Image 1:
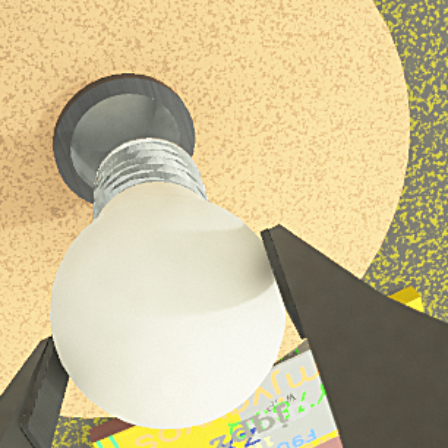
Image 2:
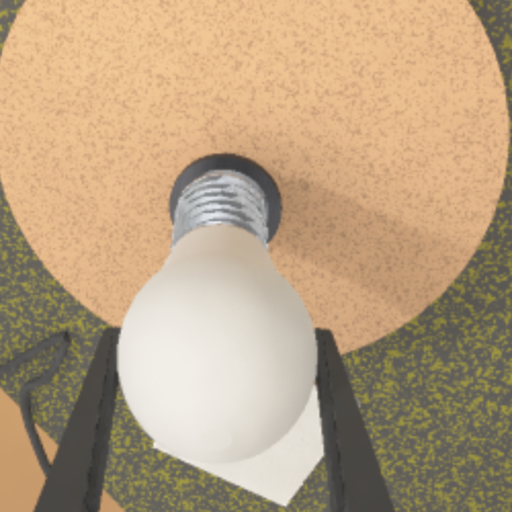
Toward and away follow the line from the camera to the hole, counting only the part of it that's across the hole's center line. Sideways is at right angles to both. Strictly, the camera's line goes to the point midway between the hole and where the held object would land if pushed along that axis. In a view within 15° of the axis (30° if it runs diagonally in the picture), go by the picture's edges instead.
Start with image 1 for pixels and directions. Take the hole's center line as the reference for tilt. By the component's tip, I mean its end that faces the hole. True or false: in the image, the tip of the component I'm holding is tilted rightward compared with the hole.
True
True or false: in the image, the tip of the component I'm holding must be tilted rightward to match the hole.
False
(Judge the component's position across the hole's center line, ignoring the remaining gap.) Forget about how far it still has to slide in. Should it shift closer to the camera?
Yes
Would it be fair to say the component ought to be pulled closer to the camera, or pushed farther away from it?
pulled
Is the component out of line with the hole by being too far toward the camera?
No
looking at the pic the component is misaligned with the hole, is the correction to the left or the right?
to the left
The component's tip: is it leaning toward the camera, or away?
away
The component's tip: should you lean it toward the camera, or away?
toward
